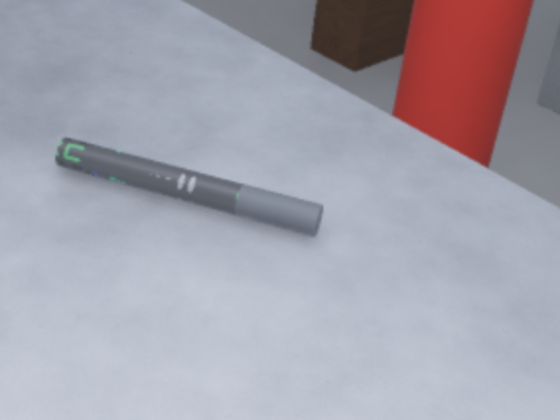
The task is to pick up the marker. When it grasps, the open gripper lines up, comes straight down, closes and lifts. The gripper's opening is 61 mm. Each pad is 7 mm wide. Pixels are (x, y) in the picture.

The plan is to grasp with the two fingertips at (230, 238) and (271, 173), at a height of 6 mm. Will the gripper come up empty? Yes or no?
No
